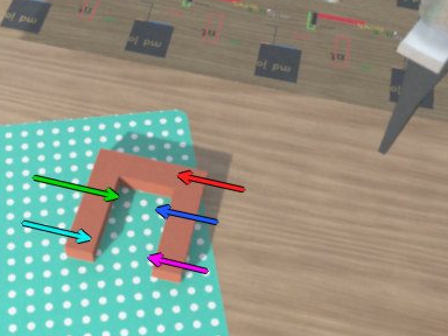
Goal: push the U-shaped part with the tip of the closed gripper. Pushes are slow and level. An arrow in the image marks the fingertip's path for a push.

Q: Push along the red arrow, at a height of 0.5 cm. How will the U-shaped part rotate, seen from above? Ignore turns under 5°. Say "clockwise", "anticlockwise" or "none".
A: anticlockwise
